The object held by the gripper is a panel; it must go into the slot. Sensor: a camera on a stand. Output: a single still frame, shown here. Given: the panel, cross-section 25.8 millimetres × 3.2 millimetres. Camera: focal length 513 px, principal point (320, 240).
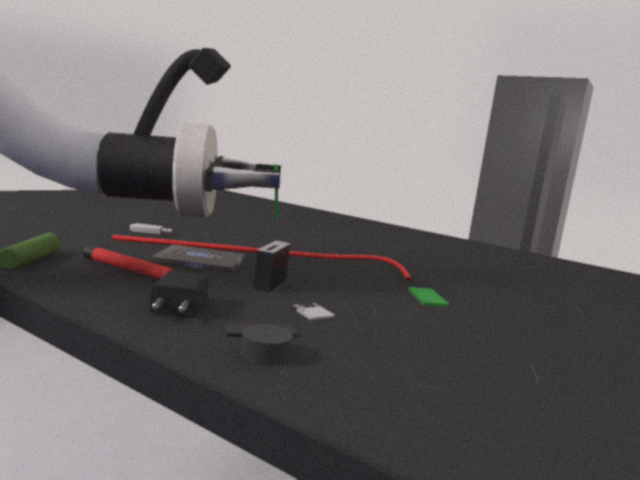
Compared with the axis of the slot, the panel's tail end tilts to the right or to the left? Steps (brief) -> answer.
Tip at (276, 217)
50 mm back along its center line: (276, 164)
If it were straight, that would be at (282, 164)
The difference has a component of 5.8 px to the left
At about 1.08 px/mm, that's 5.8 / 1.08 = 5.4 mm
Its tail end leans asin(5.4 / 50) = 6° that way, so its tip points to the right
Final answer: Left
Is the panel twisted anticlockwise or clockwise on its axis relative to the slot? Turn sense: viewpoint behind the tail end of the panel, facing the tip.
Anticlockwise
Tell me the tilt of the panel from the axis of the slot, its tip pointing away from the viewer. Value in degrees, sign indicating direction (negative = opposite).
-1
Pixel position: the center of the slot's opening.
(272, 247)
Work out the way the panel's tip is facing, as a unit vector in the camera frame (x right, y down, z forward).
[-0.01, 0.98, 0.18]
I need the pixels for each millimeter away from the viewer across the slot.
0.2
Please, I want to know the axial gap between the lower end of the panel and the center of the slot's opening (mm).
29.2
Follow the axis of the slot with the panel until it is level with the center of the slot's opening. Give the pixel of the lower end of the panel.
(273, 247)
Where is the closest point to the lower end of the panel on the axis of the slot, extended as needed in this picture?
(275, 217)
